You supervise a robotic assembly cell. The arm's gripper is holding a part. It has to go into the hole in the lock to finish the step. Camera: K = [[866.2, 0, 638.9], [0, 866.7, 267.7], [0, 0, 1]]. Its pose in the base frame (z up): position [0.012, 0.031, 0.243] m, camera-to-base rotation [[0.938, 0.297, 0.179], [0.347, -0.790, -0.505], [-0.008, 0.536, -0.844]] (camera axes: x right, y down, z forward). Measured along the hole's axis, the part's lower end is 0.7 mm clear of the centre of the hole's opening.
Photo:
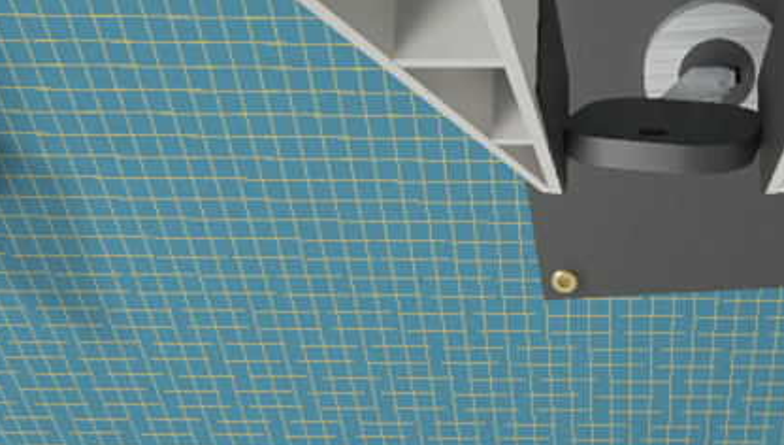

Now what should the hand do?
Swing the part's rear end 11 degrees to the right and 12 degrees further from the camera, pivoting on its tip. Roll it 4 degrees anticlockwise, as seen from its rear end. Move the part 0.06 cm further from the camera. Then slide it straight in.
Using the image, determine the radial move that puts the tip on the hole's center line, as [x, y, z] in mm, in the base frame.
[0.2, -0.6, 0.0]
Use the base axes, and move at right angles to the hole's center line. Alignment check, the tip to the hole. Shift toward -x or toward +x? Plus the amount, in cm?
0.02 cm +x
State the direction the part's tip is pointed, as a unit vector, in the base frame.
[0.27, -0.07, -0.96]
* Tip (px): [717, 74]
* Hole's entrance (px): [716, 76]
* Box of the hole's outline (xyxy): [691, 66, 741, 86]
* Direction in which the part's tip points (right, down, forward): [0.24, -0.38, 0.89]
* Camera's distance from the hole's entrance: 16.8 cm
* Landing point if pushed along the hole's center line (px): [716, 73]
